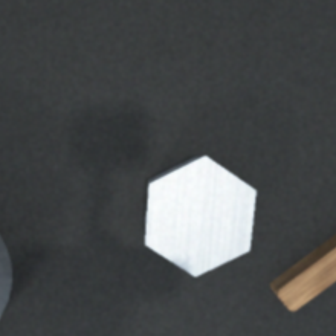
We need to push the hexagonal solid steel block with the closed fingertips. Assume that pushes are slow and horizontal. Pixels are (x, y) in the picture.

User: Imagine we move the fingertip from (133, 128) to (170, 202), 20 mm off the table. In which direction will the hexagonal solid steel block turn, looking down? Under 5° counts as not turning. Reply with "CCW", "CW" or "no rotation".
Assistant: CCW
